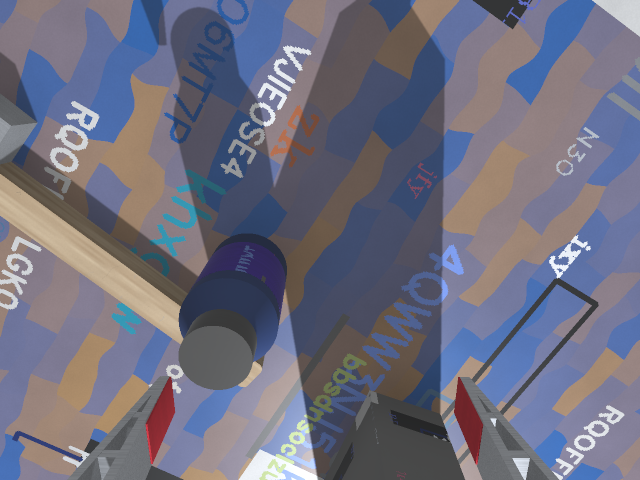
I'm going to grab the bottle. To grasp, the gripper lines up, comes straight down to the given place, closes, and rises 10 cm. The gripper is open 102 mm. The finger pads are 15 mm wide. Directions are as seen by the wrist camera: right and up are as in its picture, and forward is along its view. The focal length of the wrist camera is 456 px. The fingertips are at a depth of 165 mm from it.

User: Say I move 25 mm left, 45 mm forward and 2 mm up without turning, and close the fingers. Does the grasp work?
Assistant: No.
